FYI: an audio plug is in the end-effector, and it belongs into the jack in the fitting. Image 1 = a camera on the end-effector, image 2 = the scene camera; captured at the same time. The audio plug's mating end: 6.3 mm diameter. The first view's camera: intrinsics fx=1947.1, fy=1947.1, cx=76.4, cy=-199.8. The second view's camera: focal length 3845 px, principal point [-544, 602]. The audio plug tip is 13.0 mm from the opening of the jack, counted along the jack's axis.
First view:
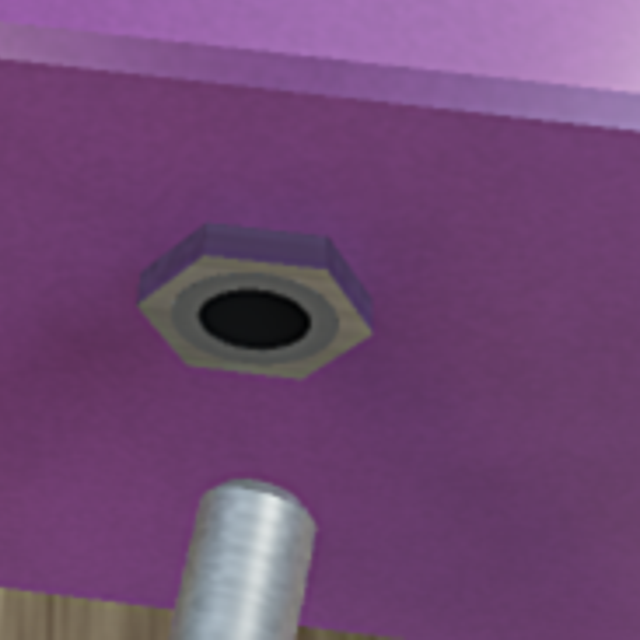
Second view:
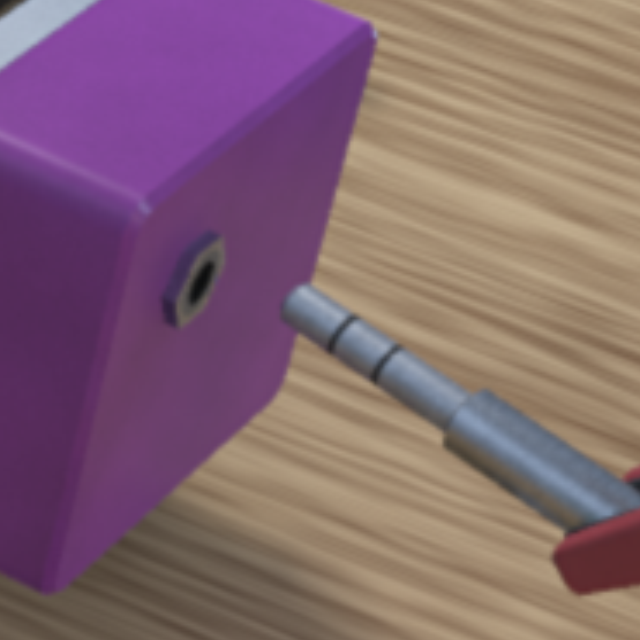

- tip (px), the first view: [261, 498]
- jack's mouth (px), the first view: [254, 319]
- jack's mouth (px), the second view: [200, 282]
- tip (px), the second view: [290, 299]
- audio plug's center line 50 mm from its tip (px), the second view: [588, 502]
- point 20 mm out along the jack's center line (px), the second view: [329, 341]
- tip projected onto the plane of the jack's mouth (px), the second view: [207, 261]
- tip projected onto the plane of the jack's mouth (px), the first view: [270, 291]
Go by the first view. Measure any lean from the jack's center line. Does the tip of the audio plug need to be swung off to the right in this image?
No.
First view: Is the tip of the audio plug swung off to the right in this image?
Yes.
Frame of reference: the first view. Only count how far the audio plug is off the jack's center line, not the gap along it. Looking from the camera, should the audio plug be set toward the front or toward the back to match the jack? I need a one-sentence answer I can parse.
It should be set toward the back.
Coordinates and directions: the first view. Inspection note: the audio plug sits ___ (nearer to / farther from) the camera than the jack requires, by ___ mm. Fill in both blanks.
Nearer to, 3.2 mm
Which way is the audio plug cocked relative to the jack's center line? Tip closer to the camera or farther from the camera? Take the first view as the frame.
closer
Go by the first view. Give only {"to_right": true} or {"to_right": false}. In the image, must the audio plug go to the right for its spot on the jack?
{"to_right": false}
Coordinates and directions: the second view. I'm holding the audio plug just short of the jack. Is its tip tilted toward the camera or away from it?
Away from the camera.
